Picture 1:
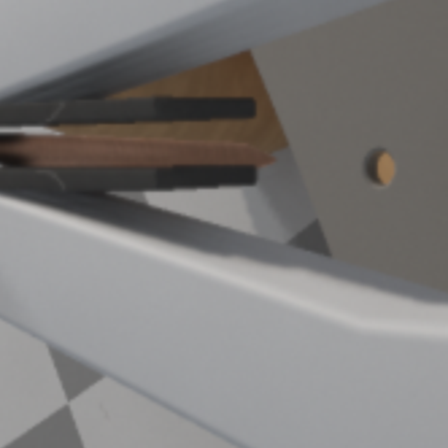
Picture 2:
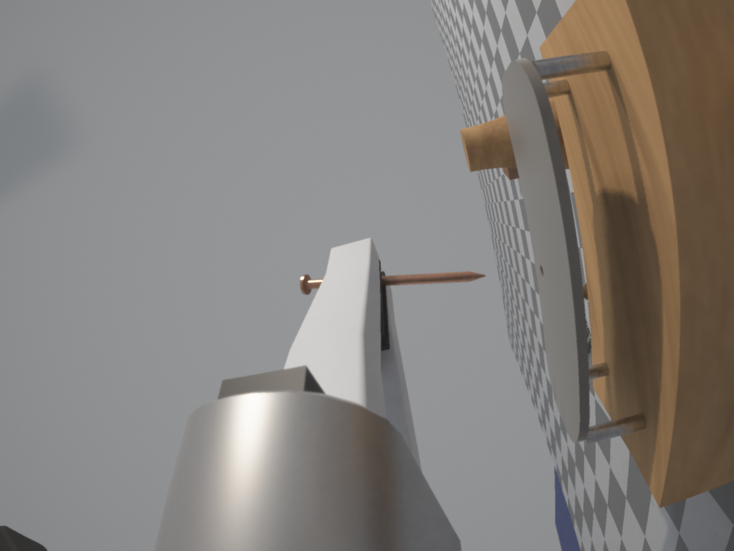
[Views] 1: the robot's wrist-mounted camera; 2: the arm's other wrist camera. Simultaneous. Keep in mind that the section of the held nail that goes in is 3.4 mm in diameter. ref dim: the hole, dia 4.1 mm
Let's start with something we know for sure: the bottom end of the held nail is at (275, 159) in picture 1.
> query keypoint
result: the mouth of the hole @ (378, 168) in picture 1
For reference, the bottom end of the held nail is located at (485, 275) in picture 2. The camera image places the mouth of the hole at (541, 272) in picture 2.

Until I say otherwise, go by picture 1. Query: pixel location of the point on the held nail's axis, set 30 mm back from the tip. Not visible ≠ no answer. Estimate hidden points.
(63, 151)
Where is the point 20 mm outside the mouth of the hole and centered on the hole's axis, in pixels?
(283, 170)
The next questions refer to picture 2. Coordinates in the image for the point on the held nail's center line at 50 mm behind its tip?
(340, 283)
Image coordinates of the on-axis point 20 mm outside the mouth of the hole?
(481, 284)
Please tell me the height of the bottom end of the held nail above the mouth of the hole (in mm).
18 mm
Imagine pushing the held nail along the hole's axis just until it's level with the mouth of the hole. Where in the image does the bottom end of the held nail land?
(539, 264)
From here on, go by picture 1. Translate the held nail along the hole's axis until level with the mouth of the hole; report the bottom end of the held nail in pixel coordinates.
(361, 158)
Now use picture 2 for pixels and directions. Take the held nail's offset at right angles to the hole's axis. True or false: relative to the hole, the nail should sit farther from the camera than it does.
False
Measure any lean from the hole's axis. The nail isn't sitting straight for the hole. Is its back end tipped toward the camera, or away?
Away
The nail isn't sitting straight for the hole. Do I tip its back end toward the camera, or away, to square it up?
Toward
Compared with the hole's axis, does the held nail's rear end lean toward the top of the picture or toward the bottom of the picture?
Up
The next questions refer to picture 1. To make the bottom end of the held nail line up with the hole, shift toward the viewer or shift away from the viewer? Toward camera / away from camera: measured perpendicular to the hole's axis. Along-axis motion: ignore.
Toward
